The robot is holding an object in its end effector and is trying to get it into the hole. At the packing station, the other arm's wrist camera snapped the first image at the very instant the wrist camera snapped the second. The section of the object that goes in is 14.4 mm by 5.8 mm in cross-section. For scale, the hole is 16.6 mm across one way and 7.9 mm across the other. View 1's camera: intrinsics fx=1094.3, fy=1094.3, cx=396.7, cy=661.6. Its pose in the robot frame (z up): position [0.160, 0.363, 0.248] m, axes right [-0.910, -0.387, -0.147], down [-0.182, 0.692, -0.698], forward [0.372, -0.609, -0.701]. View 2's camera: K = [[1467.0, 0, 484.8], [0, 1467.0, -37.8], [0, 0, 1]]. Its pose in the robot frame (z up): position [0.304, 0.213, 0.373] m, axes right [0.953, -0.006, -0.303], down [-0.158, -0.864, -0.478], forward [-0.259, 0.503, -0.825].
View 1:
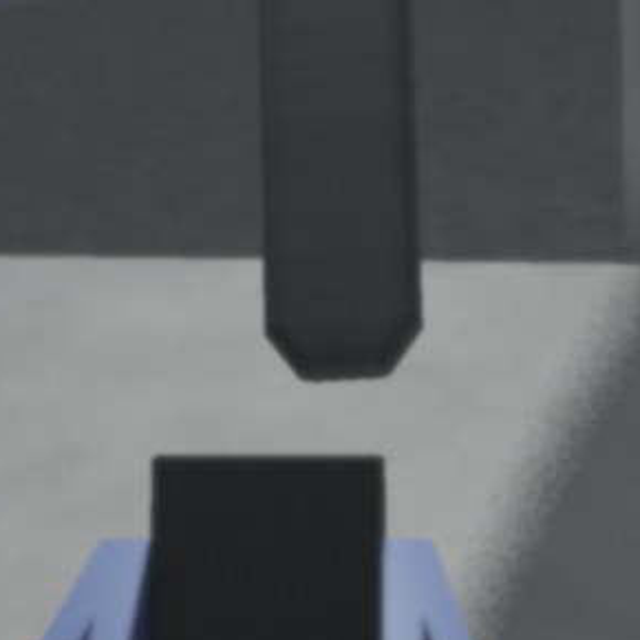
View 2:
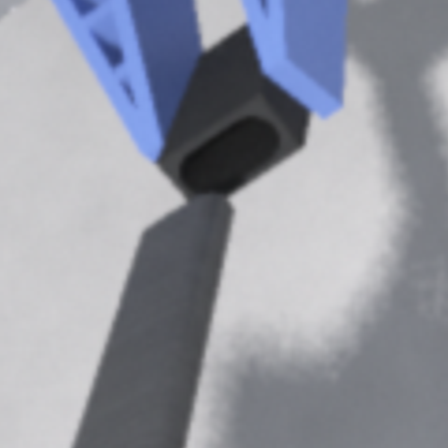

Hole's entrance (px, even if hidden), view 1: (275, 471)
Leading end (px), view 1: (344, 373)
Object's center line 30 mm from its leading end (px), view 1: (336, 64)
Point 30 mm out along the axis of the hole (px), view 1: (279, 149)
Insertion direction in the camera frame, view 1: [0.00, 0.99, -0.11]
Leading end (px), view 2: (190, 213)
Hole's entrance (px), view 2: (229, 156)
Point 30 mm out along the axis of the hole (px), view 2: (196, 262)
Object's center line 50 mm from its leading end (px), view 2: (132, 432)
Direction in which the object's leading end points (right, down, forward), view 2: [-0.06, -0.31, 0.95]
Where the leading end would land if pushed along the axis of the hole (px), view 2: (200, 182)
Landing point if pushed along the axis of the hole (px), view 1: (344, 474)

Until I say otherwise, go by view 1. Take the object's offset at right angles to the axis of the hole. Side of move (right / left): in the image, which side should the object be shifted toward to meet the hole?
Left

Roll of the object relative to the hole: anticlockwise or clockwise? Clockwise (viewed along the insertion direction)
Clockwise

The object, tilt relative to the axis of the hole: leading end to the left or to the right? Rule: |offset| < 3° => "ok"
ok

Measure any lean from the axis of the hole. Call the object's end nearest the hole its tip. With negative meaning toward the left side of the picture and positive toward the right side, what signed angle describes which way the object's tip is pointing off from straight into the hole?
+2°

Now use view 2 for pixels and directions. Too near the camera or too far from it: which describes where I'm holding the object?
Too far from it.

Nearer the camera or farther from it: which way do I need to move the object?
Nearer the camera.
